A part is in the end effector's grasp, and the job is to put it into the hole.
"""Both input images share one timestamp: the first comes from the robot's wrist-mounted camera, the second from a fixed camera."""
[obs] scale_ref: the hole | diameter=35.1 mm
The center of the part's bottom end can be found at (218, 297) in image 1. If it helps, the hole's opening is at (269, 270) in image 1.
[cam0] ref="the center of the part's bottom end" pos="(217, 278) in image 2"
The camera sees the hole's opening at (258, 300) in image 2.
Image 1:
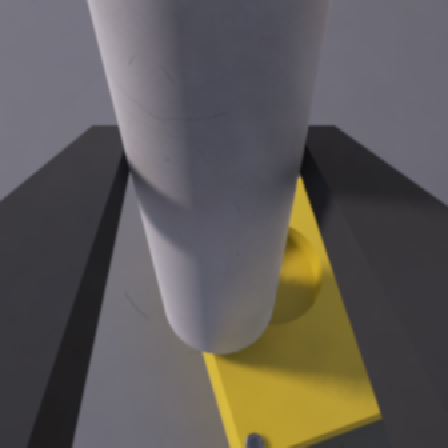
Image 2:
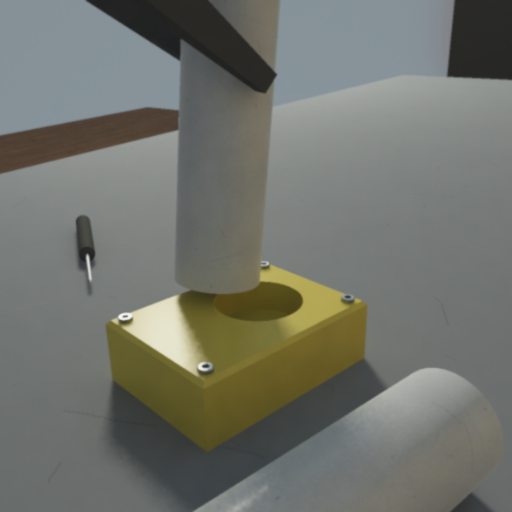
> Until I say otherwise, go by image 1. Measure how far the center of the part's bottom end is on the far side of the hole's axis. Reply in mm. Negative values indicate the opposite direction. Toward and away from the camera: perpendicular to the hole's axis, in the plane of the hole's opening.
-14.8
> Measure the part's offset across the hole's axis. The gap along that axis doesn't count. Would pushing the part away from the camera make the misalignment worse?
No
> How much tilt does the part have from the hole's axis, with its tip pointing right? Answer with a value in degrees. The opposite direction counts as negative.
4.4
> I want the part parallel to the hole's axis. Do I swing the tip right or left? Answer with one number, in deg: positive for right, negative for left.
-4.4
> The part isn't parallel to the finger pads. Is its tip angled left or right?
Right
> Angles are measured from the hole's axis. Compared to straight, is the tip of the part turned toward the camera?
Yes
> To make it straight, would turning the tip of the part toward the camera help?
No
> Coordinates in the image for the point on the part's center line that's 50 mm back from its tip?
(216, 225)
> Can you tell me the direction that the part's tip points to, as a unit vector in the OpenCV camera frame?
[0.02, 0.59, 0.80]
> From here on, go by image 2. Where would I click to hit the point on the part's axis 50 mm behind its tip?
(223, 154)
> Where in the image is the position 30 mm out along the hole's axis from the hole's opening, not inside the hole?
(257, 227)
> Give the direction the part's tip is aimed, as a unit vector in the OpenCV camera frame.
[-0.07, 0.95, 0.30]
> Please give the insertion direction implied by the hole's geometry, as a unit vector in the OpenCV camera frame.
[0.02, 0.92, 0.39]
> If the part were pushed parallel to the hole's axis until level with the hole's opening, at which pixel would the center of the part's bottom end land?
(217, 288)
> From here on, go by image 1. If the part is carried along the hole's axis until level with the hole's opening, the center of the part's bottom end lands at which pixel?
(218, 301)
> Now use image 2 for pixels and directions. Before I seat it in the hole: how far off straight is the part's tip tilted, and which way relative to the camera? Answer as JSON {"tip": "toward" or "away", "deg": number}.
{"tip": "toward", "deg": 5.0}
